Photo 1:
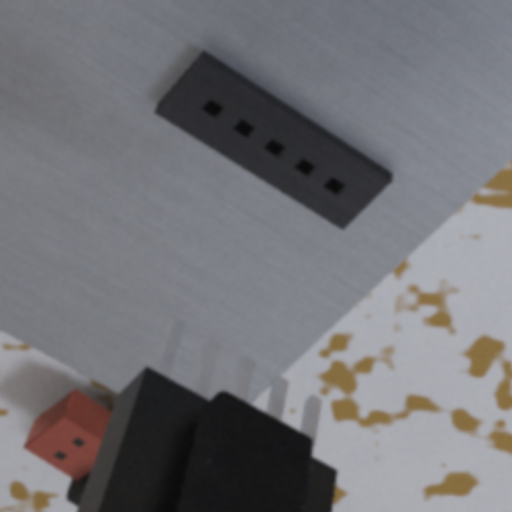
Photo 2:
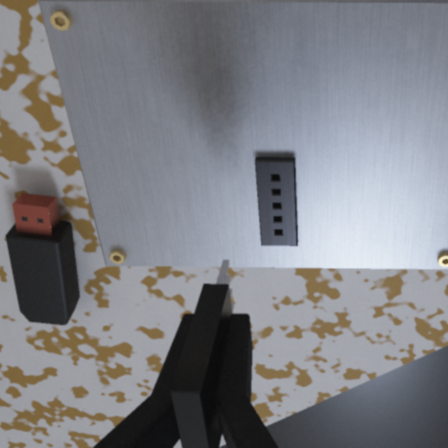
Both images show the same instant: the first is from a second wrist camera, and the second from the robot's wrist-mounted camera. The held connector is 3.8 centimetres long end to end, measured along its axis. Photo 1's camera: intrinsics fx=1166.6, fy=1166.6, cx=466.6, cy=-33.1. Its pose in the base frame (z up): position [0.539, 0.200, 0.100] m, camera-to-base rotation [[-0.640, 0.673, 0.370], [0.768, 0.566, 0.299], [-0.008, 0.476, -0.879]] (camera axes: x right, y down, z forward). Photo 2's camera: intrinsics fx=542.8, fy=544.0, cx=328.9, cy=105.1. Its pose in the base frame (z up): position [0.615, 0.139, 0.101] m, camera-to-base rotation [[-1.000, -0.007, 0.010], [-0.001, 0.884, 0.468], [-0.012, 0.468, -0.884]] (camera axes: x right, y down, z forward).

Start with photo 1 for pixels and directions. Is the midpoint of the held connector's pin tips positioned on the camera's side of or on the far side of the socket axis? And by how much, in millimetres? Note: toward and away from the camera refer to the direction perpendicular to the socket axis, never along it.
12.8 mm to the far side

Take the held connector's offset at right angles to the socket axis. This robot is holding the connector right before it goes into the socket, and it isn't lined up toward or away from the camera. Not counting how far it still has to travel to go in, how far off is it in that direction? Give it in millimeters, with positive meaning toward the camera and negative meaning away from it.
-12.8 mm

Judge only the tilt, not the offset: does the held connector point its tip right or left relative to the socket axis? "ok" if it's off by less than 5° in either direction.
ok
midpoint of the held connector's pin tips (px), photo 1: (246, 362)
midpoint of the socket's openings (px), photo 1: (274, 149)
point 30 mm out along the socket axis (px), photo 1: (234, 311)
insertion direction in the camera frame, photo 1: [0.01, -0.48, 0.88]
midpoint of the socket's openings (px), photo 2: (277, 206)
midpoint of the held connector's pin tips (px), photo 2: (229, 290)
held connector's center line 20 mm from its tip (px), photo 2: (212, 357)
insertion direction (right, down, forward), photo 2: [0.01, -0.47, 0.88]
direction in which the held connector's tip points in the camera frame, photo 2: [0.04, -0.47, 0.88]
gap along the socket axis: 25.4 mm
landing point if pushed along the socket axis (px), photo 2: (244, 226)
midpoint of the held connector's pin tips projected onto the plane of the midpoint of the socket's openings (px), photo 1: (278, 224)
